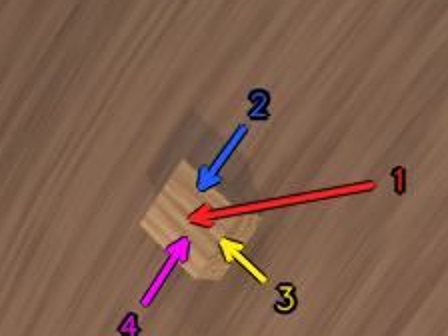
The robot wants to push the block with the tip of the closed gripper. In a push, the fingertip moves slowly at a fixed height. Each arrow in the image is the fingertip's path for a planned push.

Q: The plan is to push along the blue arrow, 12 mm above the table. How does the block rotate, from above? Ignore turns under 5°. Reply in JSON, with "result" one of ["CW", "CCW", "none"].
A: {"result": "CCW"}
